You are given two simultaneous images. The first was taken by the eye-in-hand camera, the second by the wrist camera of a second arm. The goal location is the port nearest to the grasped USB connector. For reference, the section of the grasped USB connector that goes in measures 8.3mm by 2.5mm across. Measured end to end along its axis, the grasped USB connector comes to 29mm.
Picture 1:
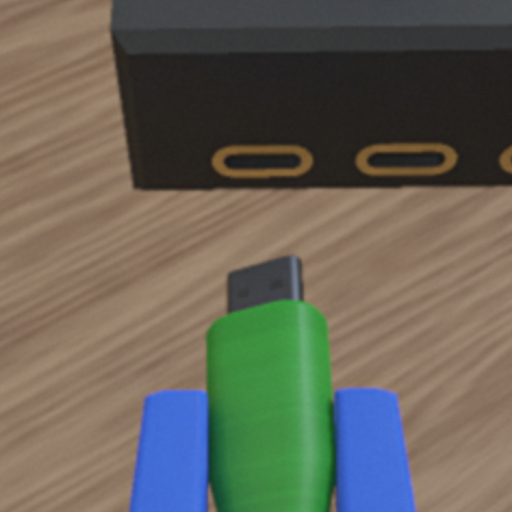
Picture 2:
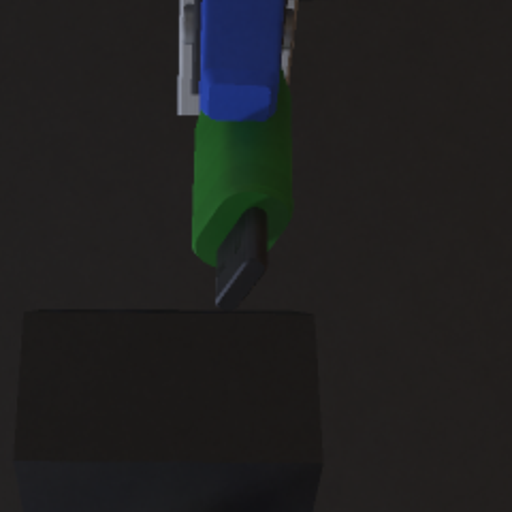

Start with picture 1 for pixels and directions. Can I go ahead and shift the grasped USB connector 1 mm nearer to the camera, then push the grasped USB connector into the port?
Not yet. Twist the grasped USB connector 23° clockwise, as seen from its tail end. Then make that move, and push it straight in.
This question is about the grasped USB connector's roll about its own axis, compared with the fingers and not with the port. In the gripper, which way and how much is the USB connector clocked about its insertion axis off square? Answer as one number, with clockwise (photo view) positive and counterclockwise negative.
-23°
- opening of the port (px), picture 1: [262, 161]
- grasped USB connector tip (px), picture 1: [263, 267]
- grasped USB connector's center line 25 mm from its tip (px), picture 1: [273, 489]
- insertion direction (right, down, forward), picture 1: [-0.01, -0.86, 0.51]
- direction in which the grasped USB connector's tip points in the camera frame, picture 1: [-0.03, -0.87, 0.49]
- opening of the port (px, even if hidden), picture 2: [228, 396]
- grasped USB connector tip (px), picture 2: [241, 286]
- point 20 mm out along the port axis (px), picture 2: [224, 230]
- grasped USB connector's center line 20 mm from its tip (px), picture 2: [242, 139]
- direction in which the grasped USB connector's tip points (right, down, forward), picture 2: [-0.03, 0.88, -0.48]
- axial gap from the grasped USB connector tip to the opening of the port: 13 mm
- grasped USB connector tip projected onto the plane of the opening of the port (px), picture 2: [244, 396]
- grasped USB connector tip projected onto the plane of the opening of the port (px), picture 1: [262, 170]
